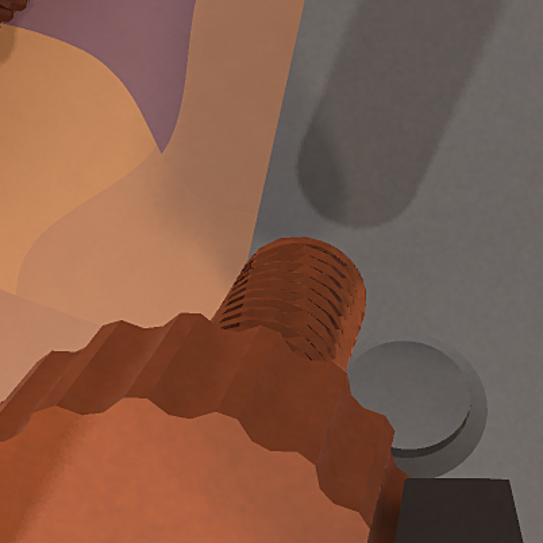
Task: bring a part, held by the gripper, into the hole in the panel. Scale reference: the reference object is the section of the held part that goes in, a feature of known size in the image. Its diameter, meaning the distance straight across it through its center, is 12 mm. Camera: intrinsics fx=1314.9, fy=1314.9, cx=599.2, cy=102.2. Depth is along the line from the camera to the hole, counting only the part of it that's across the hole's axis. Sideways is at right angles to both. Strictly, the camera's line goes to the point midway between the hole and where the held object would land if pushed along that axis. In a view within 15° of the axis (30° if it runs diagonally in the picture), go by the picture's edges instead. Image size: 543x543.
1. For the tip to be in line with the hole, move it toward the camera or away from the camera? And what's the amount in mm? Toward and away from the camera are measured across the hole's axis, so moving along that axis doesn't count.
away, 12.6 mm
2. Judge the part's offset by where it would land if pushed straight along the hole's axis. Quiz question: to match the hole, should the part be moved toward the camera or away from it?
Away from it
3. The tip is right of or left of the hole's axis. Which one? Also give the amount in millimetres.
left, 12.5 mm
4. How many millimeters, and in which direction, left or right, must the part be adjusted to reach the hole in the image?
12.5 mm, right
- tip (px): [303, 294]
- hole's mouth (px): [403, 408]
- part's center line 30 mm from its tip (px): [216, 476]
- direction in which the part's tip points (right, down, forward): [-0.02, -0.28, 0.96]
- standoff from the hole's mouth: 8.2 mm
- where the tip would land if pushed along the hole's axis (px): [320, 259]
